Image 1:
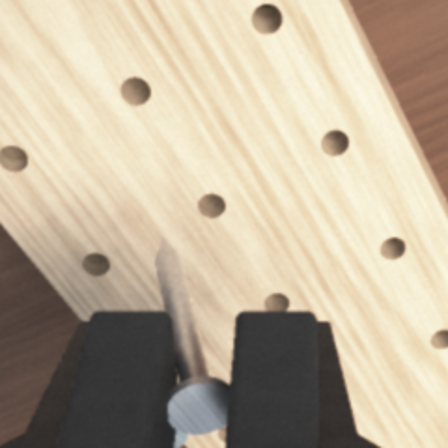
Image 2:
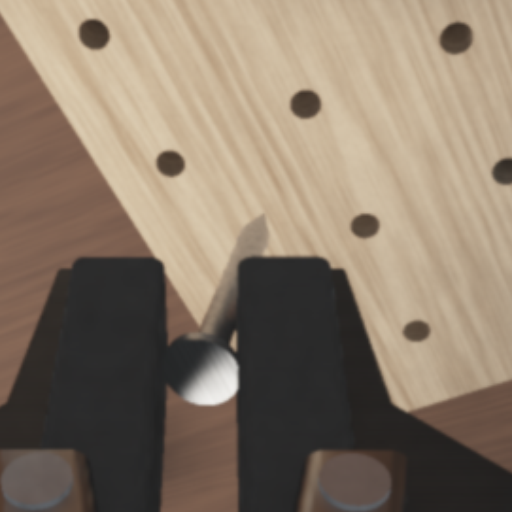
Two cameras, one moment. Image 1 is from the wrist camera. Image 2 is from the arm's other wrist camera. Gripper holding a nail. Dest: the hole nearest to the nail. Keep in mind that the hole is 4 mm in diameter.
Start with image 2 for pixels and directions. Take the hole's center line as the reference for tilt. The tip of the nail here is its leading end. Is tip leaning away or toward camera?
away

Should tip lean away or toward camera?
toward

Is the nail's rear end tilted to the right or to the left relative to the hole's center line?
Left

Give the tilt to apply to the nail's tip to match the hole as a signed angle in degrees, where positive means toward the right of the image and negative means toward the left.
-8°

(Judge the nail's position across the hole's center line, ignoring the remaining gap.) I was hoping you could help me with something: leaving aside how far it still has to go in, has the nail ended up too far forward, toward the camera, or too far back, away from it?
forward

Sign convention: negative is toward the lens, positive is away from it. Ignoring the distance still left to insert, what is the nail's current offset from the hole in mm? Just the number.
-2.8
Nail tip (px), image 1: (163, 238)
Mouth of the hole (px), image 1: (135, 91)
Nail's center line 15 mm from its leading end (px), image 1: (182, 322)
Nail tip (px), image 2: (263, 215)
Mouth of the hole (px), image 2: (305, 104)
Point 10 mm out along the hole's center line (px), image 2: (304, 141)
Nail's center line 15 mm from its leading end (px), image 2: (232, 291)
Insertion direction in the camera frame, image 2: [0.10, -0.64, 0.76]
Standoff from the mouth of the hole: 31.9 mm
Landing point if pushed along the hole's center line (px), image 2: (275, 82)
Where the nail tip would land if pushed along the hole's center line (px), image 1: (167, 111)
